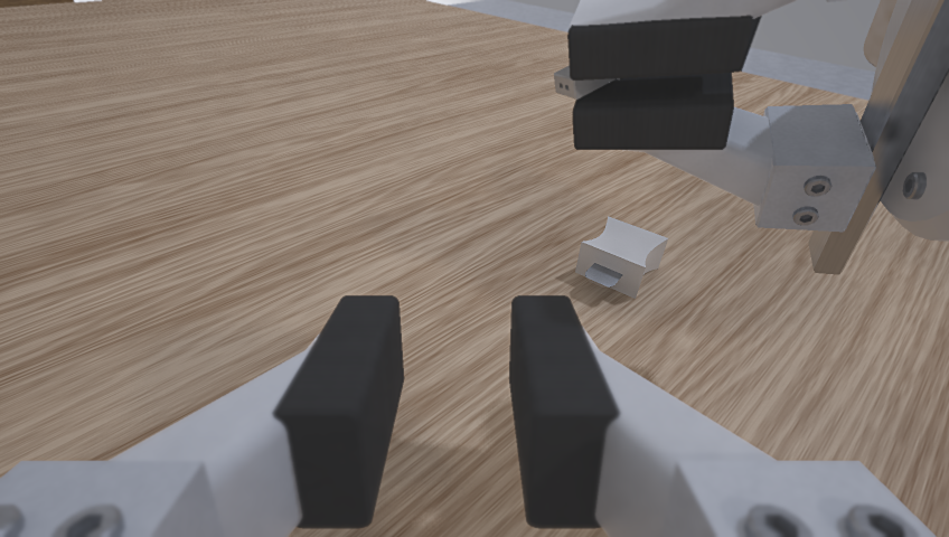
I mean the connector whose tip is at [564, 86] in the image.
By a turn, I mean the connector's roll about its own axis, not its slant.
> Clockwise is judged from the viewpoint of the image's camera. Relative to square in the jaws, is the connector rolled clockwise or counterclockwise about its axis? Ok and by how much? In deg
4° counterclockwise

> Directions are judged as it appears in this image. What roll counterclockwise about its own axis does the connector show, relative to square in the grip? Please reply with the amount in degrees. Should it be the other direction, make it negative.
+4

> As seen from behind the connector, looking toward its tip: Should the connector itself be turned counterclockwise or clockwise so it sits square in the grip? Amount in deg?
4° counterclockwise
